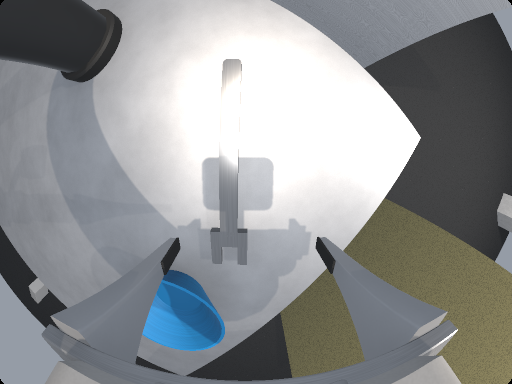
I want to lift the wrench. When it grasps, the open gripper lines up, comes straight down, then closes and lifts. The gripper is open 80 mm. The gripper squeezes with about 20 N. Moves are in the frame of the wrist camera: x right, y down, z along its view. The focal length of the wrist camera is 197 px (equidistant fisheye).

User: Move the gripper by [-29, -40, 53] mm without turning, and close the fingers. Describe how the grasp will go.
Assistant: The fingers miss it, and close on air.

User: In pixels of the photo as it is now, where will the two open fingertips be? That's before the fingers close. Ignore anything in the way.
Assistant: [170, 180] and [263, 179]

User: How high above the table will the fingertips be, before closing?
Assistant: 13 mm

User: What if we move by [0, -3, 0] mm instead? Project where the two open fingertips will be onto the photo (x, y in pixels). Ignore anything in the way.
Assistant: [179, 238] and [316, 237]

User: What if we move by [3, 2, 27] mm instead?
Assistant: [197, 237] and [308, 236]
